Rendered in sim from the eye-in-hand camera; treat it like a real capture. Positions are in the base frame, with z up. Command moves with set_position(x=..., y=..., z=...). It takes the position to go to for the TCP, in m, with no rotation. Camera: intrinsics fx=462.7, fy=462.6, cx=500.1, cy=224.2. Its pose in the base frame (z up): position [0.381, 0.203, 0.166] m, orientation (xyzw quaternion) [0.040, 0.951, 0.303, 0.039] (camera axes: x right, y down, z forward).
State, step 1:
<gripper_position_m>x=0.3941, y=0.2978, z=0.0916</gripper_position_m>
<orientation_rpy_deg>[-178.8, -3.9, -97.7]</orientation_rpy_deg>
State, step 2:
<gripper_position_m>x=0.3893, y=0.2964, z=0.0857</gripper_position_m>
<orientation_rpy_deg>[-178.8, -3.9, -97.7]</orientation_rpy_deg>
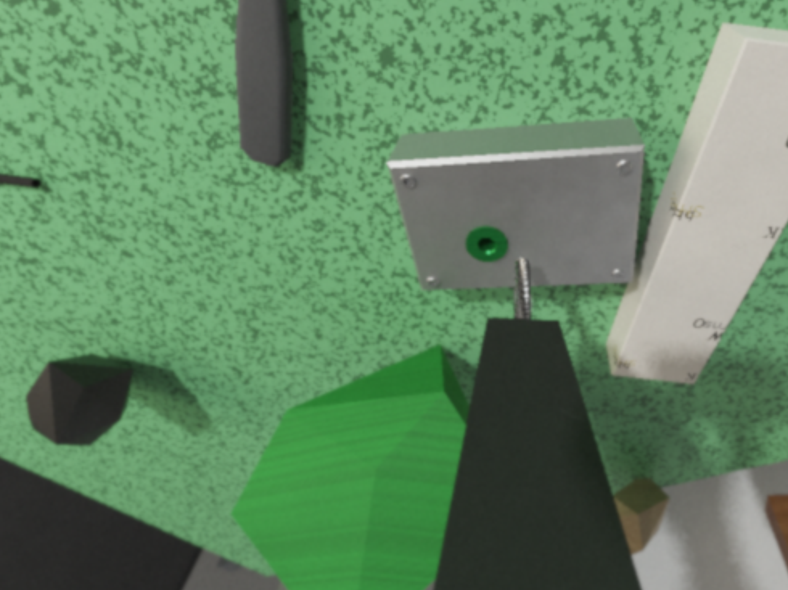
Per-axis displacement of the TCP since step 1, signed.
x=-0.0048, y=-0.0014, z=-0.0059
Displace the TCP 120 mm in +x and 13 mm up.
set_position(x=0.5093, y=0.2964, z=0.0987)
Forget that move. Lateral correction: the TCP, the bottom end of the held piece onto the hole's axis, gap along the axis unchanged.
set_position(x=0.4006, y=0.2942, z=0.0857)
